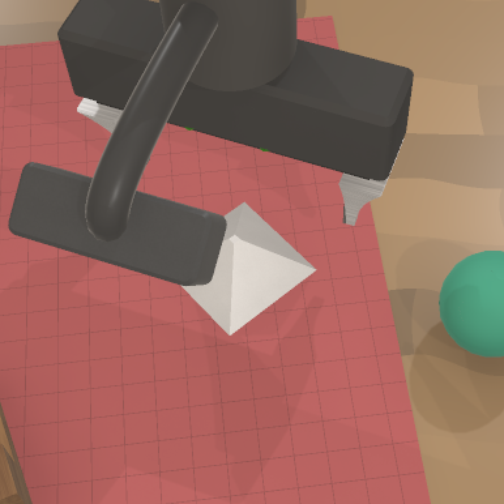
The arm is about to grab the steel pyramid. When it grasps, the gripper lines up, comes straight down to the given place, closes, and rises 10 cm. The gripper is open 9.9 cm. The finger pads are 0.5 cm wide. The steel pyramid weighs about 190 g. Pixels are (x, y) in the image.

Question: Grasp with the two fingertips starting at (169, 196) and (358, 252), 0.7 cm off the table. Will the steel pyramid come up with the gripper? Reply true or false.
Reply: false
